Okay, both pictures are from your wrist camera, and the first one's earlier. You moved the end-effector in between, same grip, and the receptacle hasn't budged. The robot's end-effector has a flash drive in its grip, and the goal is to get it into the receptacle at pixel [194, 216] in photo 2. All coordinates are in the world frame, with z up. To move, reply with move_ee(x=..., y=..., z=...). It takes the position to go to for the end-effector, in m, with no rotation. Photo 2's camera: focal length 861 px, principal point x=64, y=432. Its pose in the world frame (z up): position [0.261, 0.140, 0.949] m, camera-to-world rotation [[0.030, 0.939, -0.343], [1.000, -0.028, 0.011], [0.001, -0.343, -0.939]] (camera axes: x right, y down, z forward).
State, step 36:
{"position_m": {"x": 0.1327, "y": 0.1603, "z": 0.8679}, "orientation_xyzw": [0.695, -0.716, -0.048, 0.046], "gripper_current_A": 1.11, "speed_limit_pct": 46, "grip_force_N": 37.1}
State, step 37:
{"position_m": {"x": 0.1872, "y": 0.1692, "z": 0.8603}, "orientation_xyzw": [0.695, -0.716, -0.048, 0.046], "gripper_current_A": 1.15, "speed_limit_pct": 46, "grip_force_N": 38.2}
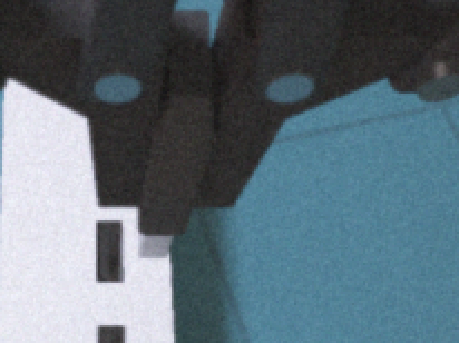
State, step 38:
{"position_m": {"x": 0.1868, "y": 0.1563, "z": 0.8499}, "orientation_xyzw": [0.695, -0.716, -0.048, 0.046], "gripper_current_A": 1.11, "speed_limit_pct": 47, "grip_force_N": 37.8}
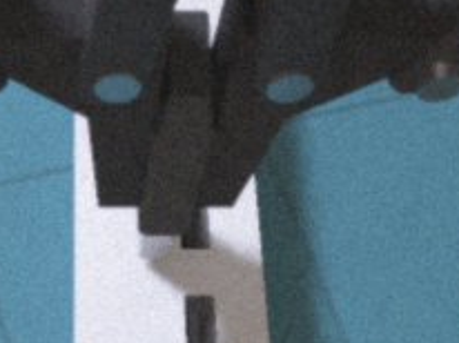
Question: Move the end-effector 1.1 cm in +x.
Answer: move_ee(x=0.1978, y=0.1563, z=0.8499)
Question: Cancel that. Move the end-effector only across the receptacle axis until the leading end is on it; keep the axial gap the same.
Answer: move_ee(x=0.1844, y=0.1634, z=0.8499)
